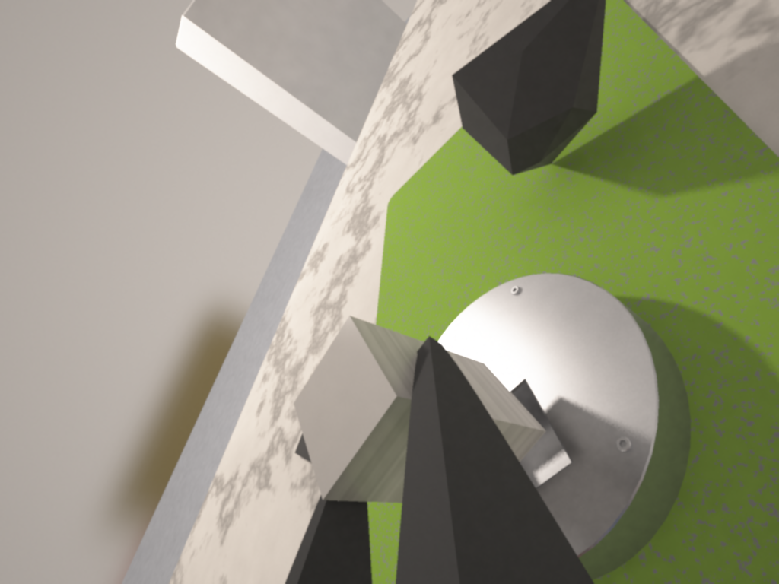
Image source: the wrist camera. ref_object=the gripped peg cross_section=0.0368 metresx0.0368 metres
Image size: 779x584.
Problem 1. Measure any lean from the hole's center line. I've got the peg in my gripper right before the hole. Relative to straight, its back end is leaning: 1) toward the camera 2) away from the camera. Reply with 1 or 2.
1

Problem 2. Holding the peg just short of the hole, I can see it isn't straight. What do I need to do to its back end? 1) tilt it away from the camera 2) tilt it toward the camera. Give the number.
1

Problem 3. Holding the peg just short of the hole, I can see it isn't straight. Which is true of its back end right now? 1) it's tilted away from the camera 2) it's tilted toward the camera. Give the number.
2

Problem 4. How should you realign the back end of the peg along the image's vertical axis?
Tilt it up

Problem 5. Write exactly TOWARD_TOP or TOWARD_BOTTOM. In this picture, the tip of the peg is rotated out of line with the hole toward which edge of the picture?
TOWARD_TOP

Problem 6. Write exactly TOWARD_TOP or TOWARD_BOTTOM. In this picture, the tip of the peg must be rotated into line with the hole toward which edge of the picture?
TOWARD_BOTTOM

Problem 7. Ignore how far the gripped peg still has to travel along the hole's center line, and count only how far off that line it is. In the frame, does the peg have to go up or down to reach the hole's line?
It has to go down in the frame.

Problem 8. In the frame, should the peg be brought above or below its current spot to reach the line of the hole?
Below

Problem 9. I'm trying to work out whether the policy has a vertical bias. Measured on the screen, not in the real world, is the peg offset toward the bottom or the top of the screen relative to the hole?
Top

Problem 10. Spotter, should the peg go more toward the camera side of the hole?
Yes

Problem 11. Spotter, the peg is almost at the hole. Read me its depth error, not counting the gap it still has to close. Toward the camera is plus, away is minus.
-2.3 mm

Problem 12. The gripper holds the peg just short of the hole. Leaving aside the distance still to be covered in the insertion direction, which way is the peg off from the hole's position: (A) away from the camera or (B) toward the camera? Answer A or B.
A

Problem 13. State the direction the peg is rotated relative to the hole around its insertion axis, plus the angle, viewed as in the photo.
counterclockwise, 10°

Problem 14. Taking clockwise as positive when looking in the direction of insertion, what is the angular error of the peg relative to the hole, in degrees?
-10°

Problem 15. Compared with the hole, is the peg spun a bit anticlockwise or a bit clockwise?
anticlockwise
